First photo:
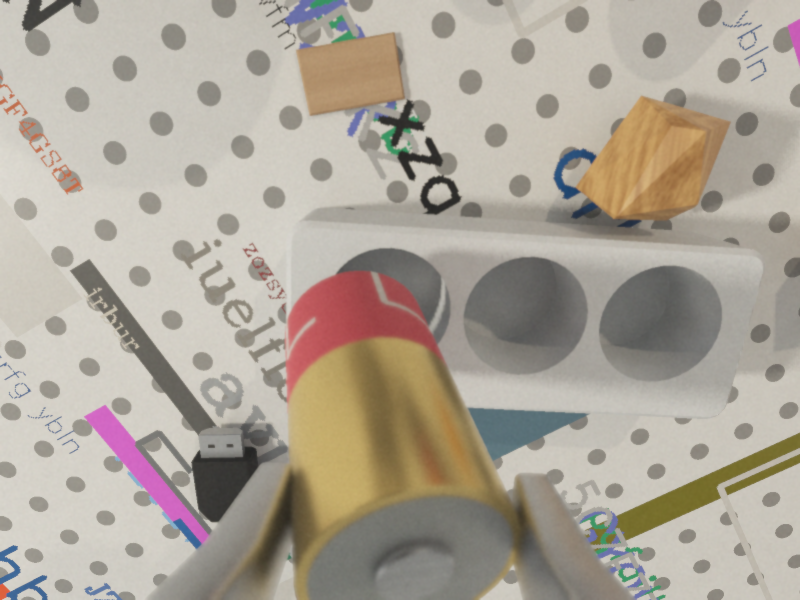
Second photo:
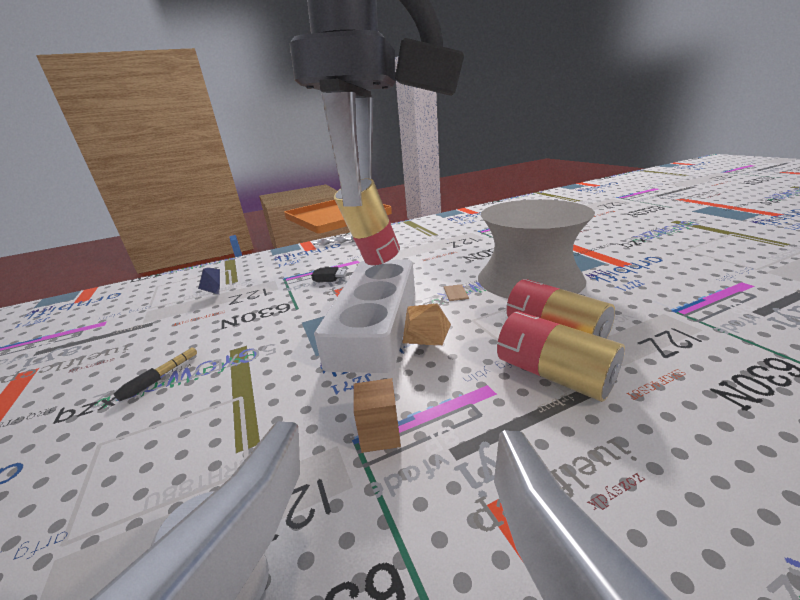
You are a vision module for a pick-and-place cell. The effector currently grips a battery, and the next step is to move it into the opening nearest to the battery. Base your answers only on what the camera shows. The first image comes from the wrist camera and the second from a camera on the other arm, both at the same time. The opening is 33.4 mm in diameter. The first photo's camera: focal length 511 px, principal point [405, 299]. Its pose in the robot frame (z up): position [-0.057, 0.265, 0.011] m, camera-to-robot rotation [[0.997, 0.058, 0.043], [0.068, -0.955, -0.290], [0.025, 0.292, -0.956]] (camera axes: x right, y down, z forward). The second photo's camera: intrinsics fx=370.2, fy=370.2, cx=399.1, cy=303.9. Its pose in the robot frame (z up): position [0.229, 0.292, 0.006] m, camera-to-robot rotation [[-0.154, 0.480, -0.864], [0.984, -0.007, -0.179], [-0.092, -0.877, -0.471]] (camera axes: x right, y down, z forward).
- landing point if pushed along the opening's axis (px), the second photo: [383, 267]
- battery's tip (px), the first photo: [355, 331]
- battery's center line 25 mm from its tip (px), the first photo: [372, 399]
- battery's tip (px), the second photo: [382, 254]
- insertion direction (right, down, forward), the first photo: [-0.02, -0.29, 0.96]
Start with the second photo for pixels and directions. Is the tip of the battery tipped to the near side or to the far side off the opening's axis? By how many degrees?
far side, 9 degrees
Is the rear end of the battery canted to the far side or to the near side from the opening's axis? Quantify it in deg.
near side, 9 degrees
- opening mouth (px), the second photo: [384, 271]
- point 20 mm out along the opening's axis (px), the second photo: [381, 248]
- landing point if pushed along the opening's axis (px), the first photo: [358, 314]
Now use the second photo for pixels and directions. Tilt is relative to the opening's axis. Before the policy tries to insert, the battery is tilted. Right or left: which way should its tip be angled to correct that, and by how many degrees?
Left, 15 degrees
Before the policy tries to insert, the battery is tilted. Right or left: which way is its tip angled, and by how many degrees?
Right, 15 degrees
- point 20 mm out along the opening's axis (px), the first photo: [387, 337]
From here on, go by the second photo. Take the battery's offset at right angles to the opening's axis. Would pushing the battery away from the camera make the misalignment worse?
Yes
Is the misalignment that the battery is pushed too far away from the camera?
Yes
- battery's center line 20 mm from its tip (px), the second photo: [373, 234]
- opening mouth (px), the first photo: [387, 309]
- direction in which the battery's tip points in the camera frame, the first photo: [-0.22, -0.50, 0.84]
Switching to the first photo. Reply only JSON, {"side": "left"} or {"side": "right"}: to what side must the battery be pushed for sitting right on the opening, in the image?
{"side": "right"}
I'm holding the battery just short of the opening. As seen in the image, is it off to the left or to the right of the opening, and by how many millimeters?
To the left, 8 mm
